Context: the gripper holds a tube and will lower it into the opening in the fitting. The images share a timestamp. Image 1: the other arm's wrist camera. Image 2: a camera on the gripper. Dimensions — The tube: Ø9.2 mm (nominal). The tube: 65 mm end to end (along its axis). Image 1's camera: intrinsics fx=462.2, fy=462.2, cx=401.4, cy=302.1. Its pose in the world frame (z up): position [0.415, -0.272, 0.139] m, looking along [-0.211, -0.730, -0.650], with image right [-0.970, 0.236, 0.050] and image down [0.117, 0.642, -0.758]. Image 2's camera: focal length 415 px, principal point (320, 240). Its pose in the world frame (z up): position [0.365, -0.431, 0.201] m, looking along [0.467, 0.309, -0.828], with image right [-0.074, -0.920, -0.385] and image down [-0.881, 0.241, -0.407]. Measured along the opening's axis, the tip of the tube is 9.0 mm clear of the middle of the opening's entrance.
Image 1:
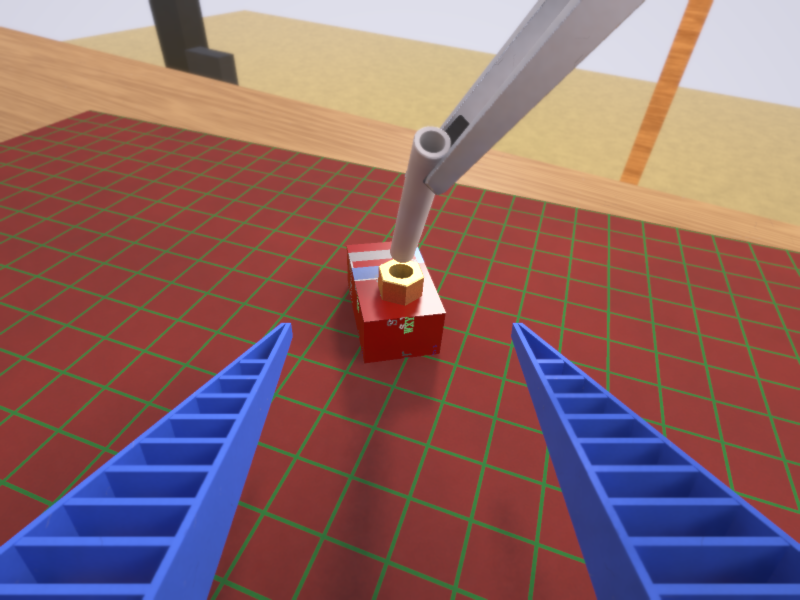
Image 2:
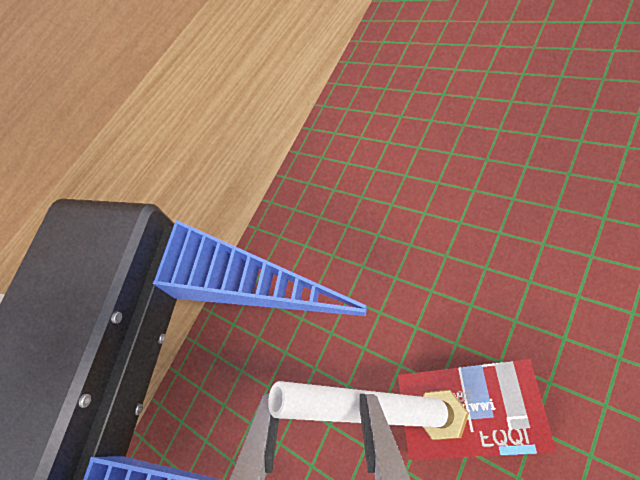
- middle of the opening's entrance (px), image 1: (401, 271)
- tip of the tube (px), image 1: (402, 251)
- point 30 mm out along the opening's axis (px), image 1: (405, 200)
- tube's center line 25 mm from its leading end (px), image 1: (411, 219)
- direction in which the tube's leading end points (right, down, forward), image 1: [-0.11, 0.31, 0.95]
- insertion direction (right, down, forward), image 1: [-0.05, 0.76, 0.65]
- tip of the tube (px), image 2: (436, 412)
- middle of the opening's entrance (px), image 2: (440, 414)
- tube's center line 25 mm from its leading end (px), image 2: (384, 408)
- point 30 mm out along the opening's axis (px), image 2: (426, 408)
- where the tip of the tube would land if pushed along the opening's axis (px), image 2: (440, 414)
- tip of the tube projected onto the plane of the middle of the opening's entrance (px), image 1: (401, 271)
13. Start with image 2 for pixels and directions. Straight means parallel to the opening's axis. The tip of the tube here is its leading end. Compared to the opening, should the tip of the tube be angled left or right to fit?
Left.
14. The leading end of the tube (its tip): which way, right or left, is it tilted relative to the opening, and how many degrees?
Right, 32°
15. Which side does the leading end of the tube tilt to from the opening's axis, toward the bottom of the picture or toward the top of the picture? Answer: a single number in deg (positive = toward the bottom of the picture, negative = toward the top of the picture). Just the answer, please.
1
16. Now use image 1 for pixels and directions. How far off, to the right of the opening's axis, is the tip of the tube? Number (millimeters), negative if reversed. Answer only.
0
